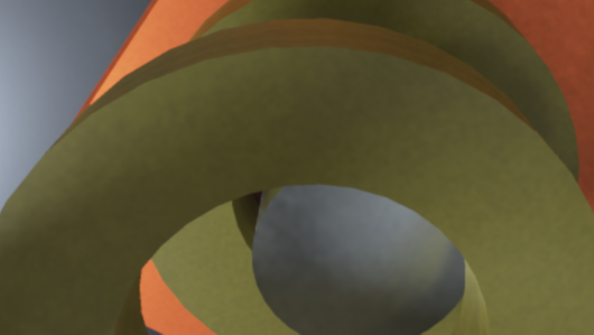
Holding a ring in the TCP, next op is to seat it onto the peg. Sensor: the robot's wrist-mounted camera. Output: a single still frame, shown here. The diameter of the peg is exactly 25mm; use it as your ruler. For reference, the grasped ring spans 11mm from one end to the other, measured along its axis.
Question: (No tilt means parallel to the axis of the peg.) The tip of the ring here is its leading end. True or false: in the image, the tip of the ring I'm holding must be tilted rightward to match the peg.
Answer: True
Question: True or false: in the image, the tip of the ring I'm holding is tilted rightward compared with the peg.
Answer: False
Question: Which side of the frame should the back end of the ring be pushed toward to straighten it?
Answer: Left
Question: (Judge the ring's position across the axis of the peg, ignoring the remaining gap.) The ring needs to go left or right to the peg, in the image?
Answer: Right
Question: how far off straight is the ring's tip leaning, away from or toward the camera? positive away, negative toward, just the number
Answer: +4°
